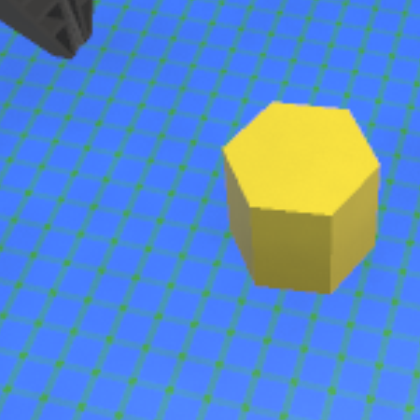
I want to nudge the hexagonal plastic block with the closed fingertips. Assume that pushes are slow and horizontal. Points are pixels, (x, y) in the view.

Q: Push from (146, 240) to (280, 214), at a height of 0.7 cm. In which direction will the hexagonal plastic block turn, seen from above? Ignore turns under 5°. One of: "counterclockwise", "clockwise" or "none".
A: clockwise

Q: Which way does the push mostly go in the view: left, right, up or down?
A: right
